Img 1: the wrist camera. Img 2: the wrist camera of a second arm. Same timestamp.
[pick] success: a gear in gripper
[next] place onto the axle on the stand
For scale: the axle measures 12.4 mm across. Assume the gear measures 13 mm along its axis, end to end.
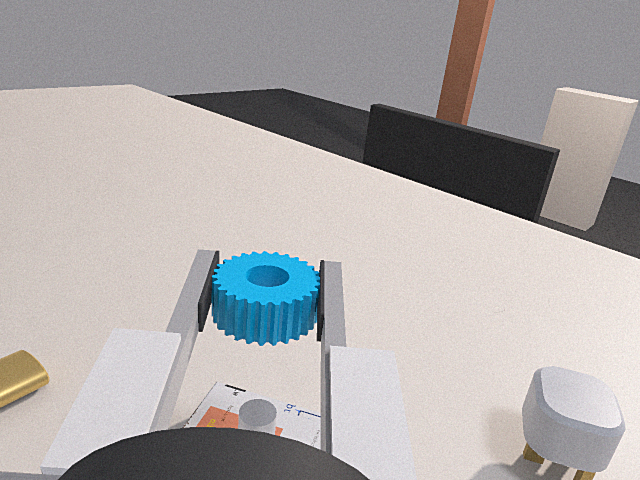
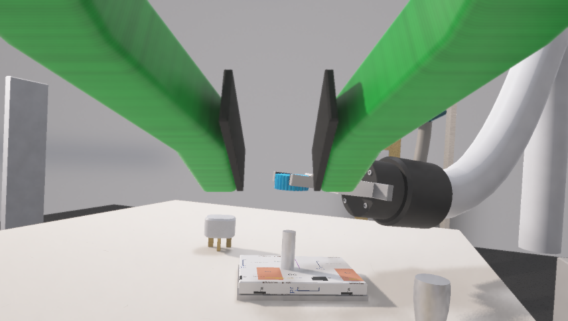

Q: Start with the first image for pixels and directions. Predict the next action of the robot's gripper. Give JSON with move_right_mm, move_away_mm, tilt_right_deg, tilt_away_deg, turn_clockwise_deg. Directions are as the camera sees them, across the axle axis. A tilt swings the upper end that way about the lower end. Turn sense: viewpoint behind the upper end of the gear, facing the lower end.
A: {"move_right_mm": -0.1, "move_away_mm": 0.0, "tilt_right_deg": 0, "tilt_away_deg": 0, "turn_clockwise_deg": 0}
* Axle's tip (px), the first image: [257, 412]
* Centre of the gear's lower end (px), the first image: [265, 313]
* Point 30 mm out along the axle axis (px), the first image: [263, 337]
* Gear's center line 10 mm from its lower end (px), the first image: [266, 284]
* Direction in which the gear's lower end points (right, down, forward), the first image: [-0.10, 0.90, 0.42]
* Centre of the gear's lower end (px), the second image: [291, 189]
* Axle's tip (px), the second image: [289, 231]
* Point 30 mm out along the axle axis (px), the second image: [291, 198]
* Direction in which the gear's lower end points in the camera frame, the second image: [-0.05, 1.00, 0.03]
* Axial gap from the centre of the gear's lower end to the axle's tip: 38.6 mm
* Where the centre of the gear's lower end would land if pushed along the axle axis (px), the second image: [289, 231]
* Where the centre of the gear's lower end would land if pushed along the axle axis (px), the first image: [258, 412]
